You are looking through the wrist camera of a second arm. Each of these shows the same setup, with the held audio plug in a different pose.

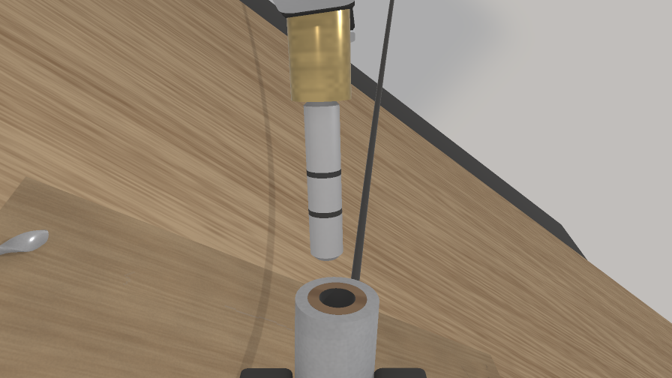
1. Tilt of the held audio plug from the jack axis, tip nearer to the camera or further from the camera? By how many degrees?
nearer, 1 degree

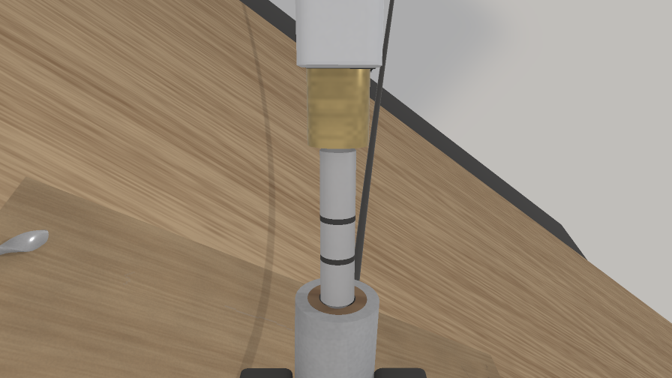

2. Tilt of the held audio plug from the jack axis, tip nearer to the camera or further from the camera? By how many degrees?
nearer, 4 degrees
